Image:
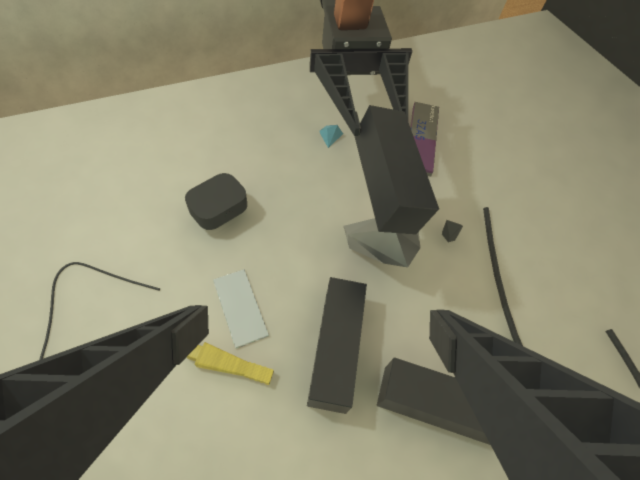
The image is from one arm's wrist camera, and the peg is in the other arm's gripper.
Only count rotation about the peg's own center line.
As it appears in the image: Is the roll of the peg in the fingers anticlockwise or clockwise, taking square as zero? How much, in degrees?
clockwise, 14°
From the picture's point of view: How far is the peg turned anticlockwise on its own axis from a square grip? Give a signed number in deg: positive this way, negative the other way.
-14
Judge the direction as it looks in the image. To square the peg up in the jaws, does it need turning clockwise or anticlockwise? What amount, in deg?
anticlockwise, 14°
